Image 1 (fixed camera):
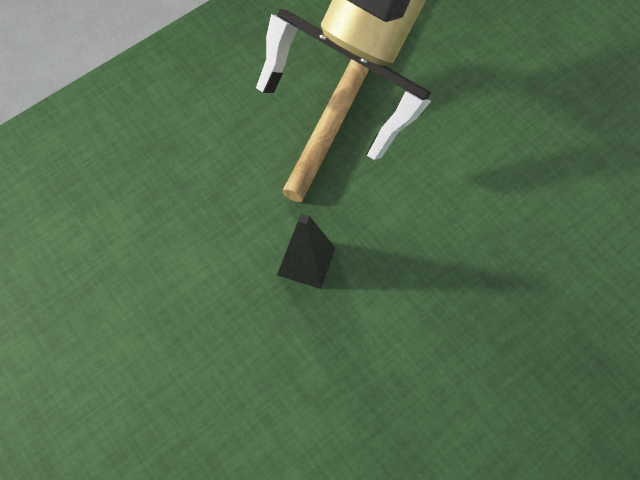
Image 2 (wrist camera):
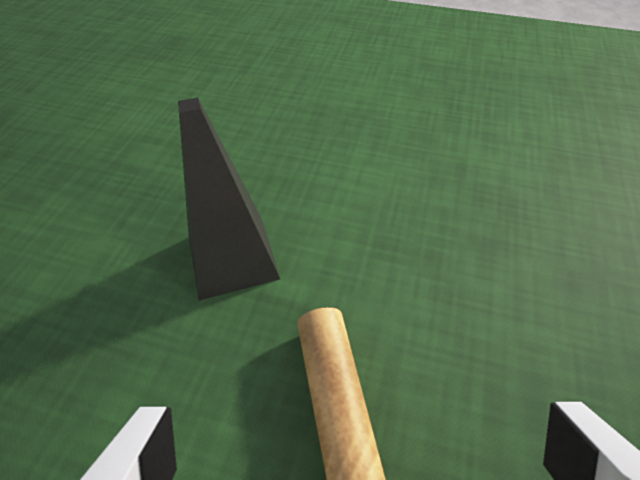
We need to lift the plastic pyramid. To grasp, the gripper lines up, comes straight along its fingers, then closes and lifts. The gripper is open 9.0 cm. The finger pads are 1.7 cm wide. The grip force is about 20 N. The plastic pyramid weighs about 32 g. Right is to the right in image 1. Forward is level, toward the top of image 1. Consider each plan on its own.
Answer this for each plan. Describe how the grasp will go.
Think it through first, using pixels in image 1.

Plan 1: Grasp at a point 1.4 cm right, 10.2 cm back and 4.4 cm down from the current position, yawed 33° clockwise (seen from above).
Open fingertips: (316, 221) and (361, 328)
Their height above the table: -0.3 cm
Way in: a finger hits the table at (336, 210).
Answer: A finger hits the table on the way in.

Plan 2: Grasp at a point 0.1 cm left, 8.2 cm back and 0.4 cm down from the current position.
Open fingertips: (264, 193) and (370, 261)
Their height above the table: 3.6 cm
Way in: clear.
The fingers overlap it by 0.3 cm from their tips.
They only catch its edge, so the first finger pushes it aside.
Answer: A finger catches its edge, and pushes it aside.

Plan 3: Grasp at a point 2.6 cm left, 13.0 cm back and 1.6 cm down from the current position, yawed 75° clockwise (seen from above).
Open fingertips: (255, 358) and (303, 241)
Their height above the table: 2.4 cm
Way in: a finger hits the plastic pyramid at (319, 233).
Answer: A finger hits the plastic pyramid on the way in.
